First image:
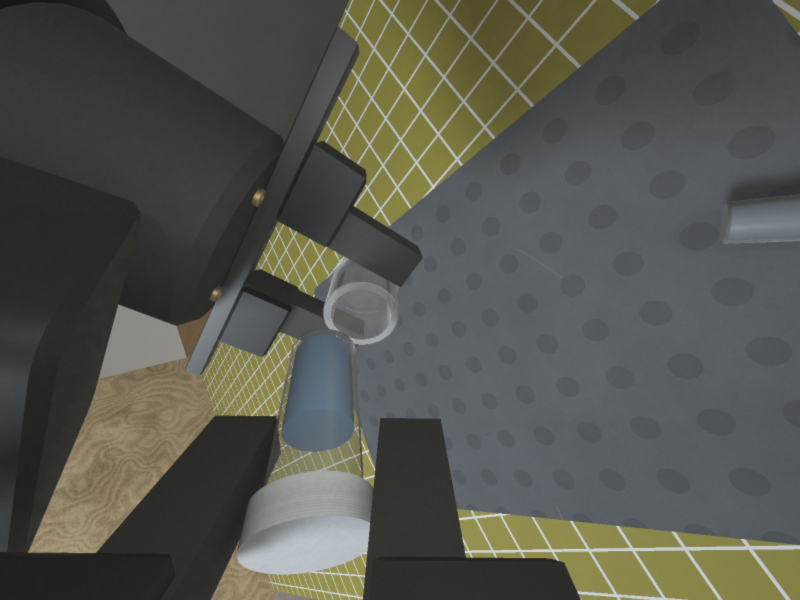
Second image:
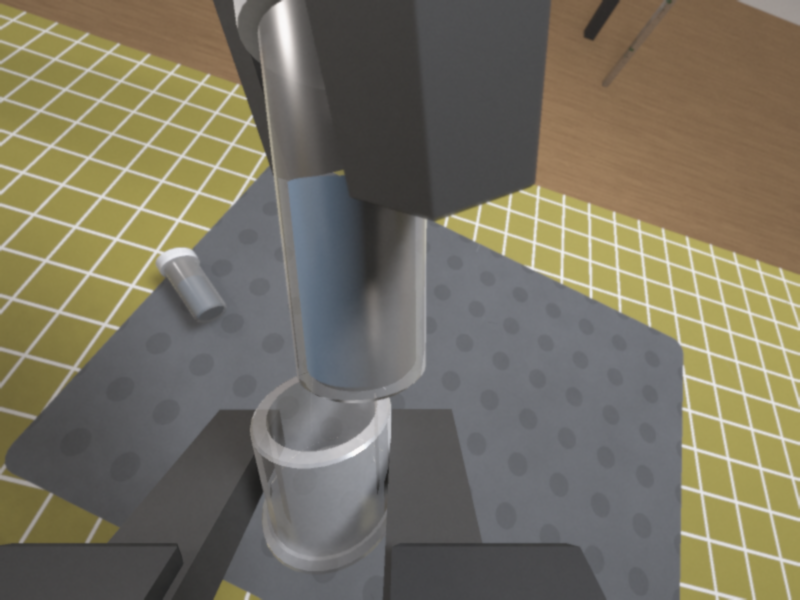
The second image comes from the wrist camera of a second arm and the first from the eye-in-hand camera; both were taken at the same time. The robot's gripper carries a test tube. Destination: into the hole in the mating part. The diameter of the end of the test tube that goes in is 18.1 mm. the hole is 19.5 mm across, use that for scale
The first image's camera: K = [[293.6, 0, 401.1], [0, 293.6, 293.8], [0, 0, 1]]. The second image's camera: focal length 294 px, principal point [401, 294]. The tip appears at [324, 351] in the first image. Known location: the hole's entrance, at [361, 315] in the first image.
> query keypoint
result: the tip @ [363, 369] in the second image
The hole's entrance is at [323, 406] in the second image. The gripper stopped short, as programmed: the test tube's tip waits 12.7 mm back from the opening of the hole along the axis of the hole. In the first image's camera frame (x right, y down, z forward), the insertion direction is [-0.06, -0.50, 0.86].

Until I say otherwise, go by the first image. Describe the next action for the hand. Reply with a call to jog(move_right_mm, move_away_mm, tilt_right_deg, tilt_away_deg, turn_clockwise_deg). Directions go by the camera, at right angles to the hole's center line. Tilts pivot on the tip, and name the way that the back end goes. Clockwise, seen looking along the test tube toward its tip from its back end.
jog(9.2, -5.6, -7, -1, 0)
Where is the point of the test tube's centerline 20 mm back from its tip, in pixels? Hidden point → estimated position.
[320, 410]
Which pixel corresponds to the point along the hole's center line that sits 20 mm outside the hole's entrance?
[357, 358]
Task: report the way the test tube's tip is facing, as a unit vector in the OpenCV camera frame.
[-0.17, -0.53, 0.83]
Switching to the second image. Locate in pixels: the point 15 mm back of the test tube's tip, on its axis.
[357, 267]
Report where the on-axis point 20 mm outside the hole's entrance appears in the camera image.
[312, 305]
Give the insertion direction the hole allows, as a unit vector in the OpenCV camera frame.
[0.00, 0.93, 0.36]
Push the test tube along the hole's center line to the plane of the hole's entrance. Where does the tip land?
[366, 435]
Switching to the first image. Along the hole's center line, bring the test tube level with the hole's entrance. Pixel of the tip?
[330, 325]
